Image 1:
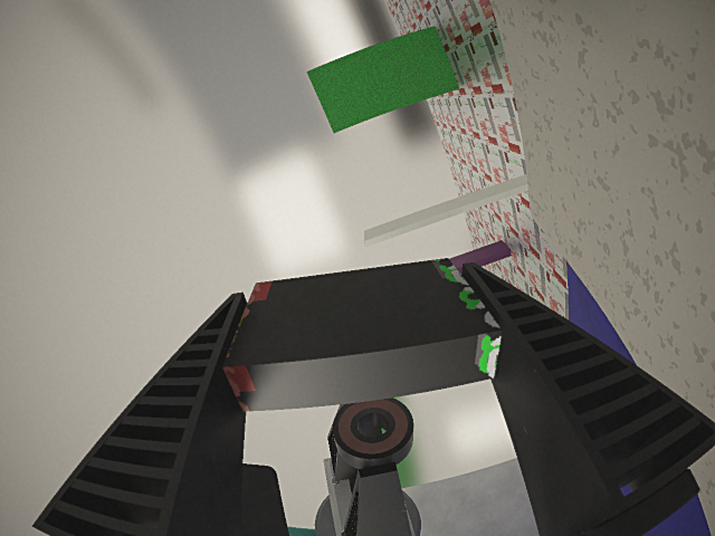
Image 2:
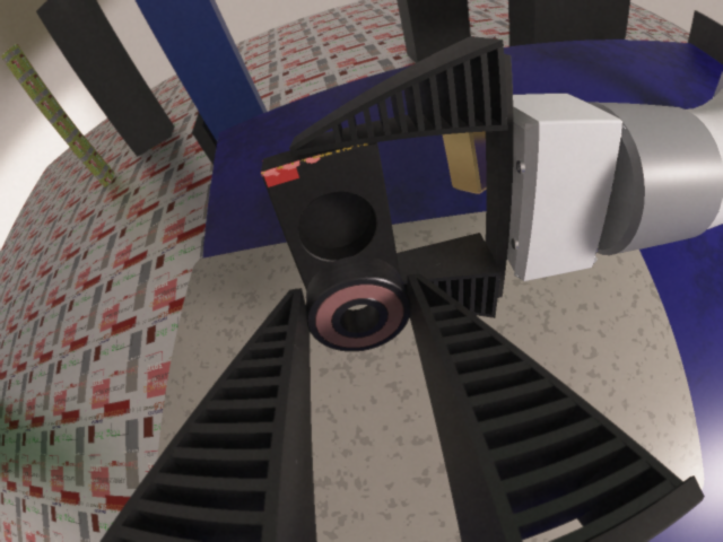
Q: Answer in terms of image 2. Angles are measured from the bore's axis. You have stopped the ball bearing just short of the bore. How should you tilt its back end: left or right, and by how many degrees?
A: Right, 2.6°
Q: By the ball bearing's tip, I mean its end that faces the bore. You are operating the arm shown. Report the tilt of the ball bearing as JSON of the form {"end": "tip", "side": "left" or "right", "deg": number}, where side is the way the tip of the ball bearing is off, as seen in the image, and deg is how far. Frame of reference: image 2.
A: {"end": "tip", "side": "right", "deg": 2.6}
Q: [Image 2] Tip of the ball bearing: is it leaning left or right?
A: Right.
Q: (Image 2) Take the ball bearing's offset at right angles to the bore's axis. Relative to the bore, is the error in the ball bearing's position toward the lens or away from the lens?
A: Away from the lens
